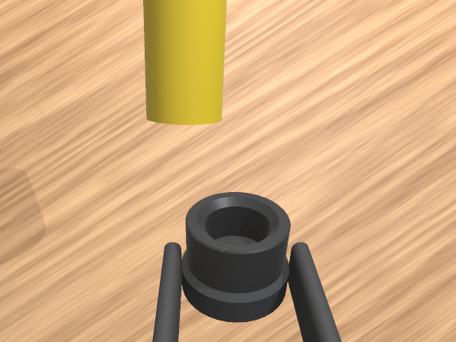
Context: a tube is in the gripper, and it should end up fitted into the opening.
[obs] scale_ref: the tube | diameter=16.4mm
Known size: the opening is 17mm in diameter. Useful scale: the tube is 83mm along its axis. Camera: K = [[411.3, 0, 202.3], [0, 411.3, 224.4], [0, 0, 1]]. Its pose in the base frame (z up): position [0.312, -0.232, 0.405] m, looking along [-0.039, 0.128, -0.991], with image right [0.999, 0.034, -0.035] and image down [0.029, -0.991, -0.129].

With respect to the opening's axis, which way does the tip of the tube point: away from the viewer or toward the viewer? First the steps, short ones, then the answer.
If it were straight, the tube would be seen about 68° from end-on
It's seen about 82° from end-on
Its rear end leans 82 - 68 = 14° away from the viewer, so its tip points toward the viewer
Answer: toward
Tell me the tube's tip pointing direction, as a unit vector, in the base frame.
[-0.01, -0.86, -0.50]
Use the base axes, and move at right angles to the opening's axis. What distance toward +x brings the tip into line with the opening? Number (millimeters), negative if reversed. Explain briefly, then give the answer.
Move to the right ≈ 12.9 mm, along [1.00, 0.01, -0.01]
Move away from the viewer ≈ -0.6 mm, along [-0.02, 0.69, -0.72]
x: 12.9 × 1.0 + -0.6 × -0.02 = 12.9 mm
Answer: 12.9
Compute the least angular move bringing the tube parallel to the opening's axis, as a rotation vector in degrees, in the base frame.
[14, -1, 1]
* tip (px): [184, 118]
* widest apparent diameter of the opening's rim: 67 px
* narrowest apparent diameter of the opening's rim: 39 px
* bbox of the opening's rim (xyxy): [204, 200, 271, 239]
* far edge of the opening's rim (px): [236, 200]
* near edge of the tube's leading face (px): [181, 124]
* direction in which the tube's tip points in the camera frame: [-0.03, 0.92, 0.39]
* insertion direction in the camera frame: [0.00, 0.80, 0.59]
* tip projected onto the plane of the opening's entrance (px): [187, 216]
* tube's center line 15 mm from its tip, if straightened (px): [182, 45]
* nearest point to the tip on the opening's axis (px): [243, 120]
